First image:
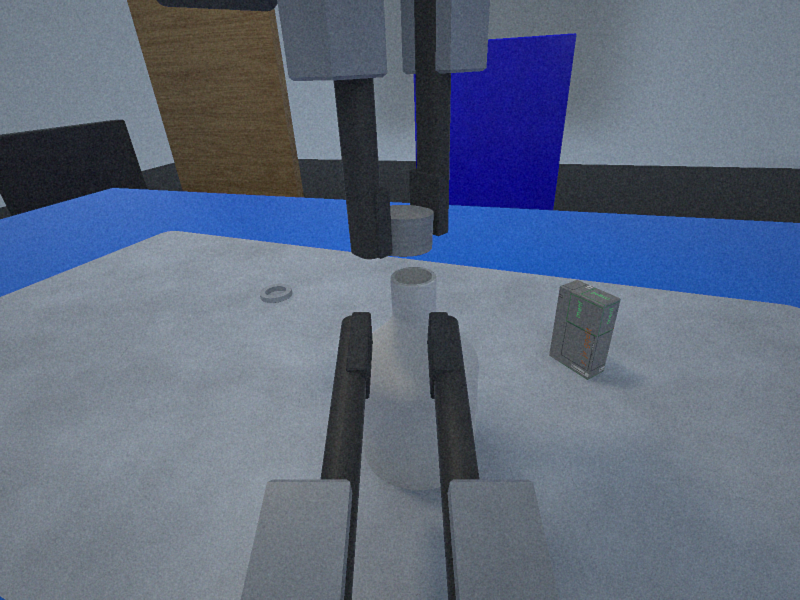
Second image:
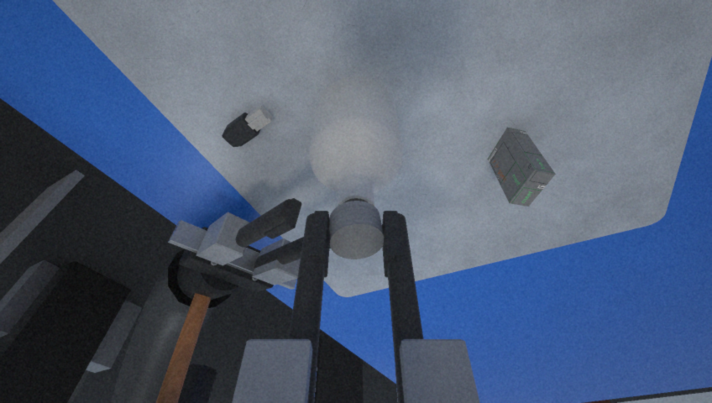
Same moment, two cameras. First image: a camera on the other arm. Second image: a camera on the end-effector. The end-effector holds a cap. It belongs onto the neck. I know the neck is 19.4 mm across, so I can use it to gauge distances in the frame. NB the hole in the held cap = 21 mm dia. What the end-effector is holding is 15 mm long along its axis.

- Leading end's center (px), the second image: x=354, y=219
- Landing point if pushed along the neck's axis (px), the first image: x=403, y=273
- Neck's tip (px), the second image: x=356, y=209
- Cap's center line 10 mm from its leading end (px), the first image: x=402, y=223
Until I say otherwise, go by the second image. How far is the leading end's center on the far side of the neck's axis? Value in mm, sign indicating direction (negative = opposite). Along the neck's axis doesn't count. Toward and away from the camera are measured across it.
-5.2
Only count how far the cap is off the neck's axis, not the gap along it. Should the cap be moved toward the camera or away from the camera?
away from the camera
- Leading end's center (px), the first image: x=402, y=247
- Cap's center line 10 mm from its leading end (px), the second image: x=356, y=234
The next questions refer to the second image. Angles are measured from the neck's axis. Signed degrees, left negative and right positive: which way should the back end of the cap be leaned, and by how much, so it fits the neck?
-5°
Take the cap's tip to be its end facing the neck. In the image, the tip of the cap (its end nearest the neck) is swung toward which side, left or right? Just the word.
left
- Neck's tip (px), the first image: x=413, y=276
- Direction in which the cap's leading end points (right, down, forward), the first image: [-0.01, 0.91, 0.42]
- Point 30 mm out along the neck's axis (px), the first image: x=410, y=205
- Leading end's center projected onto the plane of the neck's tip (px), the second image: x=354, y=202
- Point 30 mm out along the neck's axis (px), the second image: x=356, y=256
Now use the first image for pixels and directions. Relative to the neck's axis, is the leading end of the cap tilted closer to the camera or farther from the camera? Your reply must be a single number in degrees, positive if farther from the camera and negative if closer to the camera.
-4
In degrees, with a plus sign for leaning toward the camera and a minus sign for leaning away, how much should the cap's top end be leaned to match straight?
+4°
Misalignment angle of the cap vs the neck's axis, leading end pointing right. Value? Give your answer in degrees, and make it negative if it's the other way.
-3
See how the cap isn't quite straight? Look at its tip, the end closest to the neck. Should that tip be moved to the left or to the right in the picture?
Right
